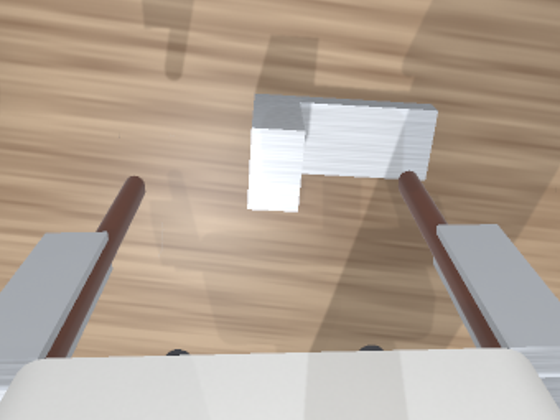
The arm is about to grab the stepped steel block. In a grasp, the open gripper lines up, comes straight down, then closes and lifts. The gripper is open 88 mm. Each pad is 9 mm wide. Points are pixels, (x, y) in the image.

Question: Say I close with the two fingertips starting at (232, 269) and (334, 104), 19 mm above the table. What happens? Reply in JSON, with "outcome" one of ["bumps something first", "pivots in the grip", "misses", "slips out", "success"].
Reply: {"outcome": "slips out"}
